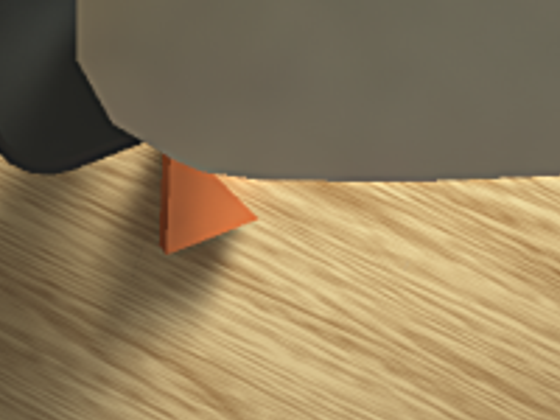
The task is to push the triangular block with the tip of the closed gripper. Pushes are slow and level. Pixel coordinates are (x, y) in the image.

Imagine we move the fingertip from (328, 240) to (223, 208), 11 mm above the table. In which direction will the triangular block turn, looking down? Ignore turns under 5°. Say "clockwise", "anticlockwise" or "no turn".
no turn
